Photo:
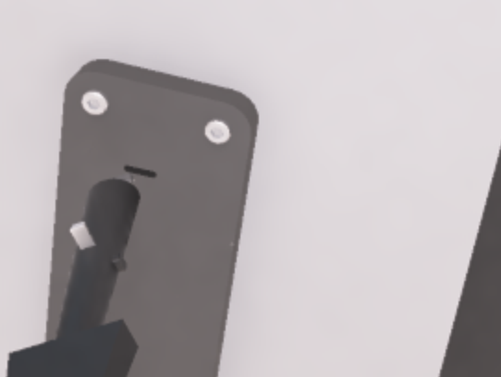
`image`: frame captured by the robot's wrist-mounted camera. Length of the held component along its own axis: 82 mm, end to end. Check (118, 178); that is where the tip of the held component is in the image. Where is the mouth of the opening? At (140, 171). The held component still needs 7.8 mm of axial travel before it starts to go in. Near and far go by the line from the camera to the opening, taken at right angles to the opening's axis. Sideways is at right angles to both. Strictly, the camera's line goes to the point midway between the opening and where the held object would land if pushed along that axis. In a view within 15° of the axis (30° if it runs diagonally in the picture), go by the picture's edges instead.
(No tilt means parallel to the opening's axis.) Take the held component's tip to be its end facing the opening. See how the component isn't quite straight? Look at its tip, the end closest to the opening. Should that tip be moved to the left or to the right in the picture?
Right
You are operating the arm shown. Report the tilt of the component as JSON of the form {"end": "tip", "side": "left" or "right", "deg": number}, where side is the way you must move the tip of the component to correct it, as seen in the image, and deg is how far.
{"end": "tip", "side": "right", "deg": 11}
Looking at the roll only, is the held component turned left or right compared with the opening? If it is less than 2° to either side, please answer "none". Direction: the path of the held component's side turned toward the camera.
left
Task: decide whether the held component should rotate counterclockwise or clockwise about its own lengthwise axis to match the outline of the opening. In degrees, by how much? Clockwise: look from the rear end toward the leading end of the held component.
28° clockwise
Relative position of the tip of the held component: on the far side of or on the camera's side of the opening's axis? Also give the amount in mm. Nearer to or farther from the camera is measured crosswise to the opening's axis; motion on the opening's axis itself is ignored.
2 mm to the camera's side
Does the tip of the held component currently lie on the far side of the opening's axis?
no
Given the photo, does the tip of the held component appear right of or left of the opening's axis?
left
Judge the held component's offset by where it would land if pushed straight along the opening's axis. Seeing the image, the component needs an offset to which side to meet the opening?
The right
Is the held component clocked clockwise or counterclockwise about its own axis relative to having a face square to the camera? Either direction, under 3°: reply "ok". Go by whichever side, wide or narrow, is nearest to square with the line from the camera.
counterclockwise
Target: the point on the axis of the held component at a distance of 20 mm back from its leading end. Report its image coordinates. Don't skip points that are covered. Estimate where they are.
(101, 247)
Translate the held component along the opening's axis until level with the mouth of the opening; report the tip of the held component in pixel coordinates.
(134, 156)
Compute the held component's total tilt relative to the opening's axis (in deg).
12
